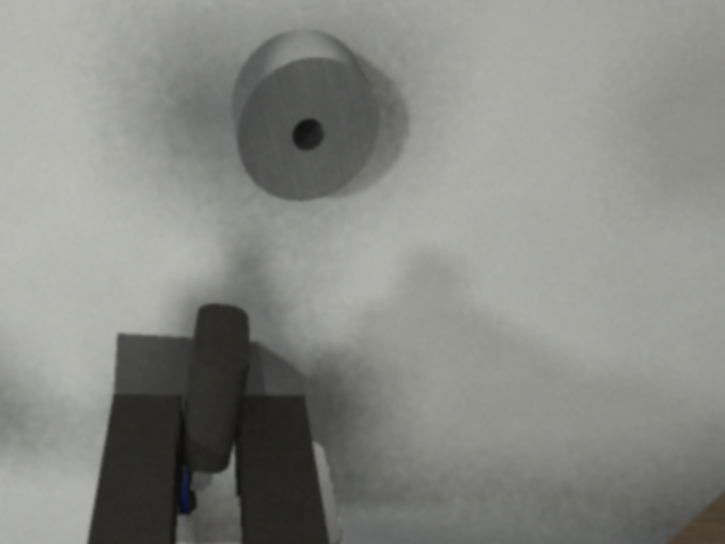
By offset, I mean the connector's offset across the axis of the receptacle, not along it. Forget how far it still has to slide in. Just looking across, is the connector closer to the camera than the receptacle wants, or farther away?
farther away

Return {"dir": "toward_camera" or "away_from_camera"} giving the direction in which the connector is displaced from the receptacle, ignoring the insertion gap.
{"dir": "away_from_camera"}

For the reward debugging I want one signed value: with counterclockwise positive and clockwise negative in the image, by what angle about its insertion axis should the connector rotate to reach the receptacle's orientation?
3°

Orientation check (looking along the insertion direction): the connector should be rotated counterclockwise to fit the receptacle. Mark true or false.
True

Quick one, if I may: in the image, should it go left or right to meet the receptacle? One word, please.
left

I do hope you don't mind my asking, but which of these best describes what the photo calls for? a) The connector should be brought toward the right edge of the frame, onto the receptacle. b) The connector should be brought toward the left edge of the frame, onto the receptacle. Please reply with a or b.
b
